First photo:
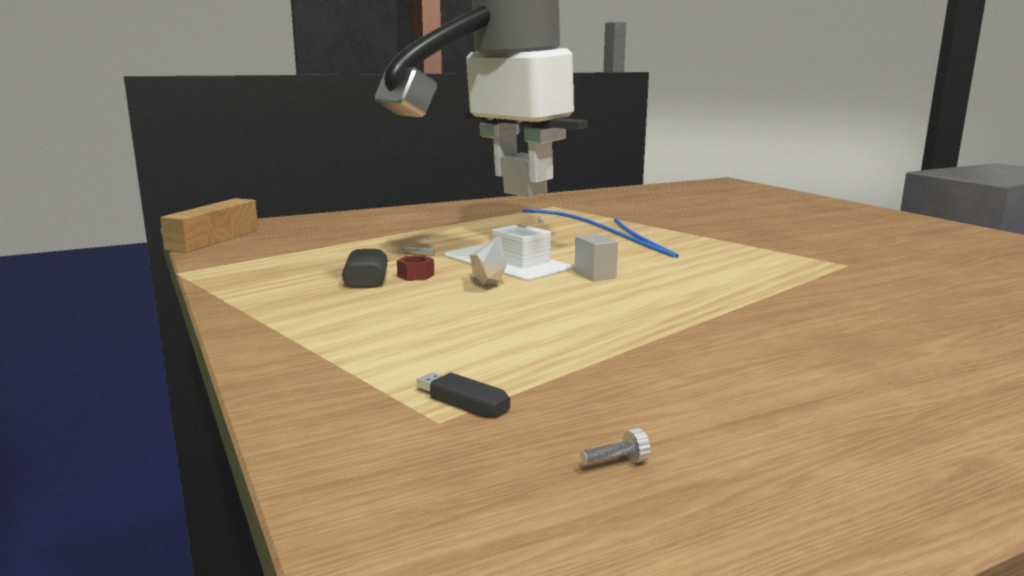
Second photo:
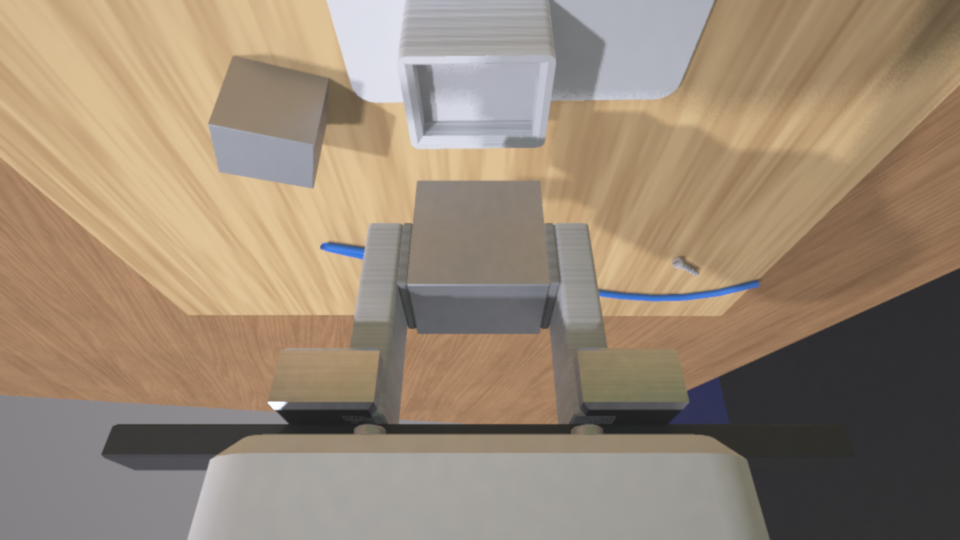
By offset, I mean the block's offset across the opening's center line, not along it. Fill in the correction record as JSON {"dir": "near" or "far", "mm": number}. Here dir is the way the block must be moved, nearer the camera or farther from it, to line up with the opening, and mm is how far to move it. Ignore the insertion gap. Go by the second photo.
{"dir": "near", "mm": 5.2}

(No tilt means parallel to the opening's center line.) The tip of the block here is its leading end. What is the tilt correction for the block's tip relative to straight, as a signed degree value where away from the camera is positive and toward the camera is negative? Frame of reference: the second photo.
-5.2°
